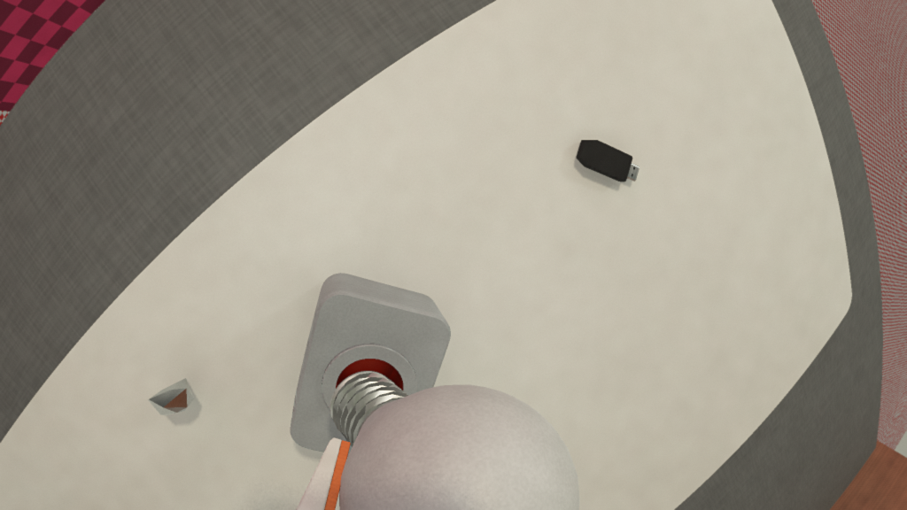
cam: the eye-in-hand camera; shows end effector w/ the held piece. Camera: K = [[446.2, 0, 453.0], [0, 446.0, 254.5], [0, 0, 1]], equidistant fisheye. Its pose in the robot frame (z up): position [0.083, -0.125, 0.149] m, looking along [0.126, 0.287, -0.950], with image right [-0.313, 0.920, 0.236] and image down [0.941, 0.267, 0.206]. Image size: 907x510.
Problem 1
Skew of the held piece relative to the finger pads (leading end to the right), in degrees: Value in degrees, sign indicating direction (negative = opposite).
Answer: -28
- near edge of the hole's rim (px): (366, 358)
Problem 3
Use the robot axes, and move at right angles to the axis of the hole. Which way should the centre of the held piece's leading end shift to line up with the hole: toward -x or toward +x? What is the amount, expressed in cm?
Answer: +x, 0.4 cm
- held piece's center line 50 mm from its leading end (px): (437, 478)
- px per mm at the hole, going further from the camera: 2.2
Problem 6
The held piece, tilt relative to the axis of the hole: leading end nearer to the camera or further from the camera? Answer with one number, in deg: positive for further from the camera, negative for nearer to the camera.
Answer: 1
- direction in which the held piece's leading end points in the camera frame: [-0.56, -0.15, 0.82]
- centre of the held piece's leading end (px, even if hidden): (362, 402)
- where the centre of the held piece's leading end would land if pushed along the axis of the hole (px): (359, 378)
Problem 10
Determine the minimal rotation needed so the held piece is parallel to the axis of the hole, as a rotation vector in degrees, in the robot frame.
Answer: [19, 8, 0]
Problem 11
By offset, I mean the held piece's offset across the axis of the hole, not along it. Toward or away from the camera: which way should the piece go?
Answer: Away from the camera
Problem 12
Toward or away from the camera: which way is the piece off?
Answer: Toward the camera
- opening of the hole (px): (369, 389)
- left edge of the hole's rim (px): (336, 392)
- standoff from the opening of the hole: 1.9 cm
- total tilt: 20 deg
